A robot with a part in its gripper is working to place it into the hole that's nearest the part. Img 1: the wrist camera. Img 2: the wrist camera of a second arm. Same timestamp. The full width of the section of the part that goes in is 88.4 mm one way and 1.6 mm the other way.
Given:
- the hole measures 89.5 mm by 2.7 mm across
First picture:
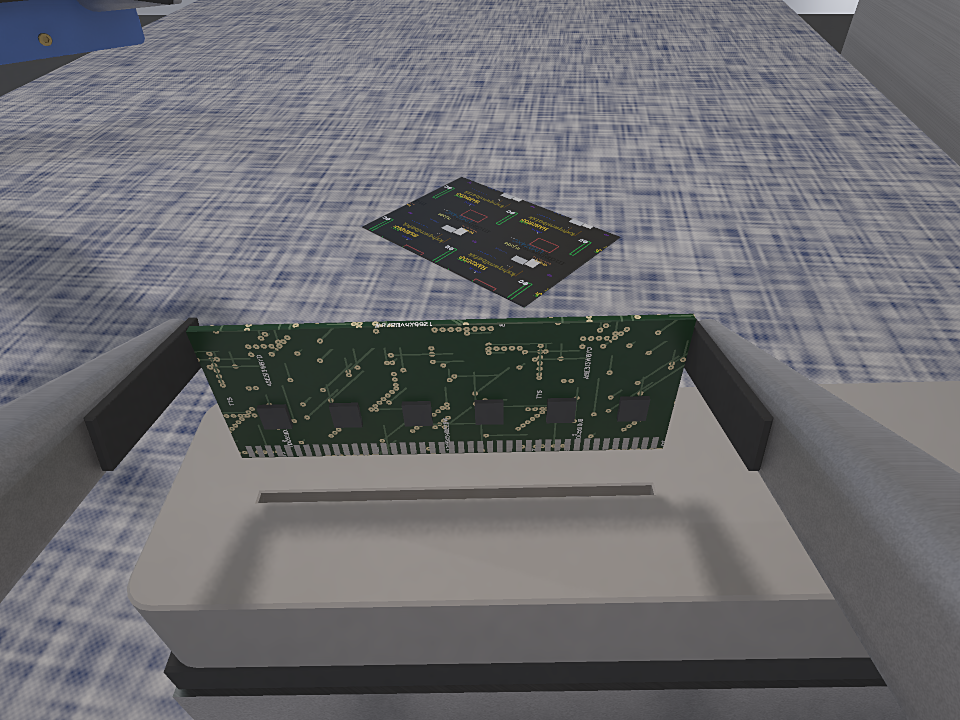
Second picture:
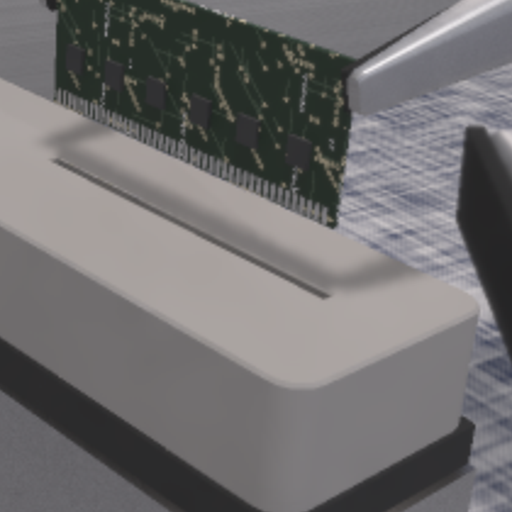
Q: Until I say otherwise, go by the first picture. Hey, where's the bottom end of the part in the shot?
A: (451,451)
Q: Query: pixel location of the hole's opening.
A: (455,492)
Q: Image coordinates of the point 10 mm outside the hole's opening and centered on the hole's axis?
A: (452,464)
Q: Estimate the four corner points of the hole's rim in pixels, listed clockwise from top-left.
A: (265,491), (646,484), (649,493), (262,501)
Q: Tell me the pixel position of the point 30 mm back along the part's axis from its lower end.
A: (441,342)
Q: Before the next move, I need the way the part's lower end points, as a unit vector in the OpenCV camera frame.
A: [0.03, 0.75, 0.66]
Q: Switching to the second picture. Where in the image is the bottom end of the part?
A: (182,159)
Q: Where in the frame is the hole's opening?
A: (177,220)
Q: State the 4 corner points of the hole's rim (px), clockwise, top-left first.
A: (51,160), (60,158), (328,292), (319,296)
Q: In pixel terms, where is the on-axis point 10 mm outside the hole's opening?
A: (180,178)
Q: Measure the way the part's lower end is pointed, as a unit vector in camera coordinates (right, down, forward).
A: [-0.07, 0.91, 0.40]
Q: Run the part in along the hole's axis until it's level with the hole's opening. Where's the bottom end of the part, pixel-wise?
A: (177,220)
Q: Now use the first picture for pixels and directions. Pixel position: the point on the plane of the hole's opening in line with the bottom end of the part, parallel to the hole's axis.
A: (455,493)
